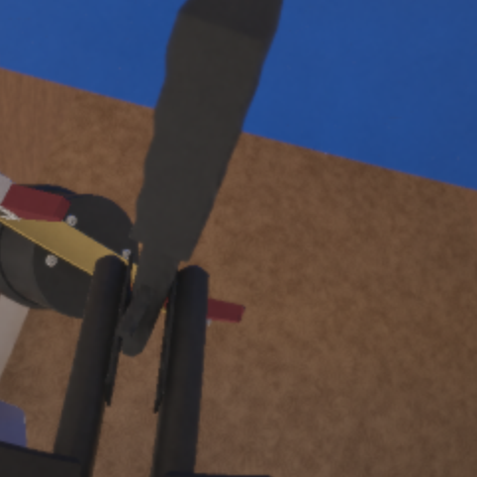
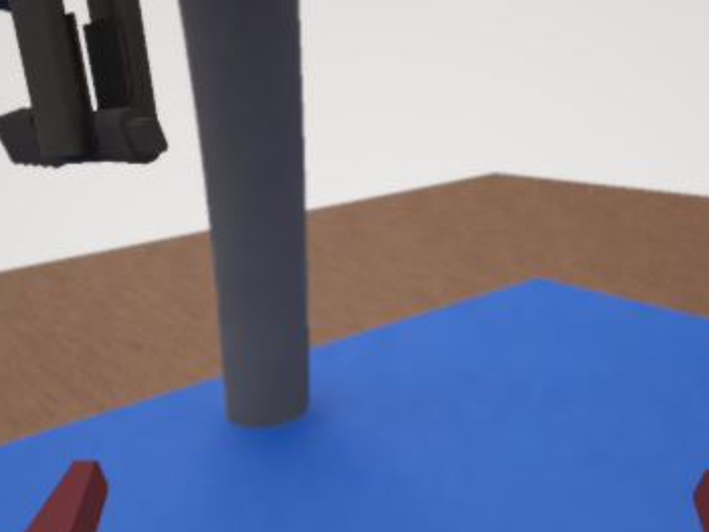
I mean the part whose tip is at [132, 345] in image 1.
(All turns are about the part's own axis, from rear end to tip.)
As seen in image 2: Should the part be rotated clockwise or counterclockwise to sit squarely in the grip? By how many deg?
clockwise, 17 degrees

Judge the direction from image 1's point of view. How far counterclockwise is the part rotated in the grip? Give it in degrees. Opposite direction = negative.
-17

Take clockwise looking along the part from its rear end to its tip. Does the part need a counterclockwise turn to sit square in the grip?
yes

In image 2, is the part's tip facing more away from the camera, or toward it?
toward
